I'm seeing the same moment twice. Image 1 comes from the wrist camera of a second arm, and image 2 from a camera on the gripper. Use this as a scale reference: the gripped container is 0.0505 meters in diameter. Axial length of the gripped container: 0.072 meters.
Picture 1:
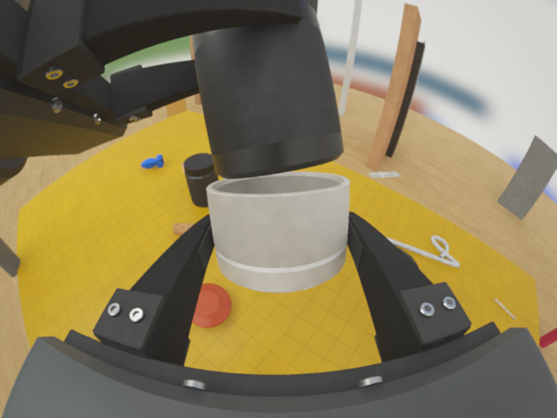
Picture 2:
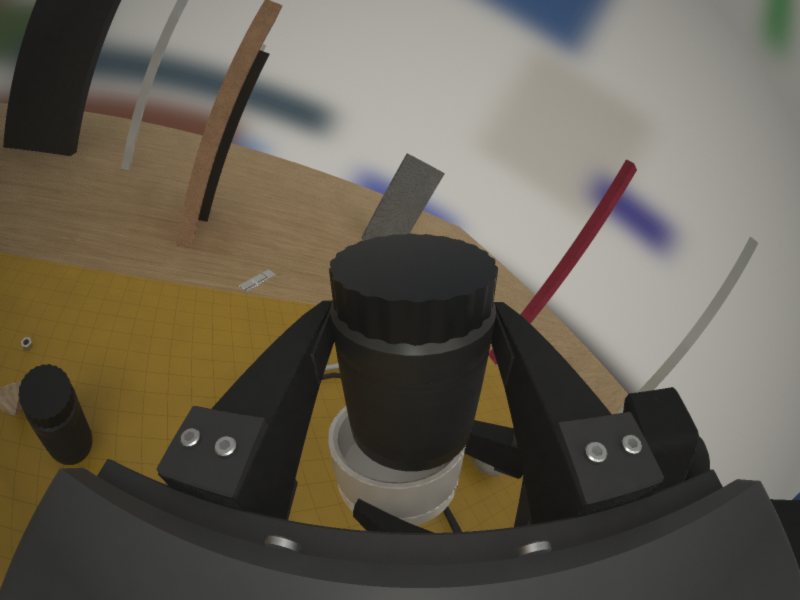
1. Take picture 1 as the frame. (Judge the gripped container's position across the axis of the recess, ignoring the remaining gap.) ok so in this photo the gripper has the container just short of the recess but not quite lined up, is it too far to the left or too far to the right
too far to the right

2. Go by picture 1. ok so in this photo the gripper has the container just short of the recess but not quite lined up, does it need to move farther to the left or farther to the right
farther to the left

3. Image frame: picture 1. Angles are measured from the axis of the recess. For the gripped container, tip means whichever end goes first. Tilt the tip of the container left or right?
Left

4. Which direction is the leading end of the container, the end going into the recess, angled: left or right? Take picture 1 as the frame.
right

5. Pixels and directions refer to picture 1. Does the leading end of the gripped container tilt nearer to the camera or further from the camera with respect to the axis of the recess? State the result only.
further

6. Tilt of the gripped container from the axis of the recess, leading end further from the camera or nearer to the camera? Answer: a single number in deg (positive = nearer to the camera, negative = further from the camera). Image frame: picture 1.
-2.3

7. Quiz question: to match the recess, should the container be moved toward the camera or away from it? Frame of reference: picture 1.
Away from it

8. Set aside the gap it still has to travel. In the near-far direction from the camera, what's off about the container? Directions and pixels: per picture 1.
It's too near the camera.
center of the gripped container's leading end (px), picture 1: [280, 163]
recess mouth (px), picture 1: [277, 179]
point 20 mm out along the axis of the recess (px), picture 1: [275, 132]
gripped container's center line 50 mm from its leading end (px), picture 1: [258, 45]
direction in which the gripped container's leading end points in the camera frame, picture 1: [0.17, 0.93, 0.31]
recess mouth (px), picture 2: [397, 431]
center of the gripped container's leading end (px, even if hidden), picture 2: [411, 422]
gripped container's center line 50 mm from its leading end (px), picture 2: [412, 324]
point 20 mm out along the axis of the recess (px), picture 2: [396, 397]
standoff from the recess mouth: 7.2 mm
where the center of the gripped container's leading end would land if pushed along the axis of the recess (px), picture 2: [411, 433]
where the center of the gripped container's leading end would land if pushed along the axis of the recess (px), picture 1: [281, 181]

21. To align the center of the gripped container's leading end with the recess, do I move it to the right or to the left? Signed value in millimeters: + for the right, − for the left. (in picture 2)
-6.1

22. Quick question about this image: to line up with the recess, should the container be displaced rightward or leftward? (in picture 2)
It should be displaced leftward.

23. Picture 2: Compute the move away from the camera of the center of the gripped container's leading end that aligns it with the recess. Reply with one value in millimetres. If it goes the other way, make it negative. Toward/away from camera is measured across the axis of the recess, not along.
1.1

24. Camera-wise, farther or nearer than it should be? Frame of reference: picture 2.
Nearer

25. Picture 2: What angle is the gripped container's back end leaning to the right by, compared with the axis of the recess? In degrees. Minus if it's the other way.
-0.6
